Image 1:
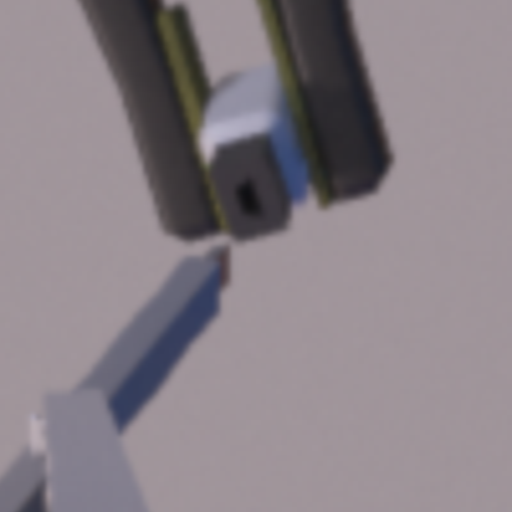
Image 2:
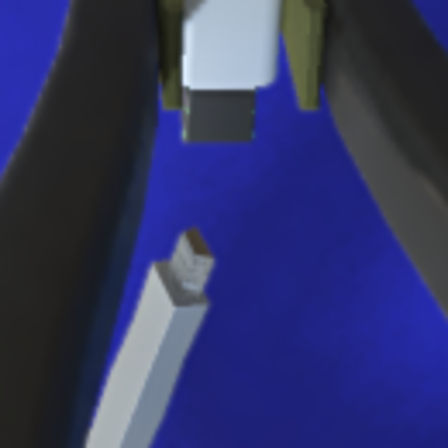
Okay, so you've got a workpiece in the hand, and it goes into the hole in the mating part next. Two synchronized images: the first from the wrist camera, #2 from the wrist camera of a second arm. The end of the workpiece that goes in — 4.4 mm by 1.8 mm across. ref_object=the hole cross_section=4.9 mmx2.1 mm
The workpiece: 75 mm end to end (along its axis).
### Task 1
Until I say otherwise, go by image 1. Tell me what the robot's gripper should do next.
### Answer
Tilt the workpiece's back end 15° to the right and 3° nearer to the camera, pivoting on its tip. Twist it 19° anticlockwise, as seen from its back end. Move the workpiece 1.4 mm to the right and 0.6 mm further from the camera. Then push it straight in.
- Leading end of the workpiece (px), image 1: (221, 260)
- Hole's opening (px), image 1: (248, 199)
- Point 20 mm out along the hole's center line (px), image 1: (231, 286)
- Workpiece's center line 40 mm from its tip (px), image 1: (56, 464)
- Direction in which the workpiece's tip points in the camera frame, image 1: [0.38, -0.39, 0.84]
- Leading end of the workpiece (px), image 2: (196, 242)
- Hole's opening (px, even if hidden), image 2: (214, 106)
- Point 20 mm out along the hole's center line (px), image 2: (204, 260)
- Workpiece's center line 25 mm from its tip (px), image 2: (124, 423)
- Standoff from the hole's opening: 16.2 mm
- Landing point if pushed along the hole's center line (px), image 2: (204, 116)
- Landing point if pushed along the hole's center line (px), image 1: (235, 191)
